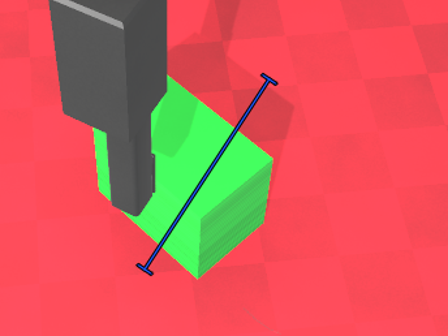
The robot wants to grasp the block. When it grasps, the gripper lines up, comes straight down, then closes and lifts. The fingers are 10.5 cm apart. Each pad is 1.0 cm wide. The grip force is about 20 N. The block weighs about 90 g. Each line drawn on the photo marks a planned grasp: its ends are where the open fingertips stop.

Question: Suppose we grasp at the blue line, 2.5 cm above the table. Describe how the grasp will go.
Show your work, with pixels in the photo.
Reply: Open fingertips: (144, 269) and (269, 79)
Way in: clear.
The fingers overlap it by 1.9 cm from their tips.
Width at the pads: 3.9 cm
Once gripped, the pads press on it about 10° from head-on.
Weight: about 90 g
Center of mass: (181, 175), 1.0 cm horizontally from the middle of where it's gripped
The pads can hold that.
Answer: It's held firmly, and lifts cleanly.
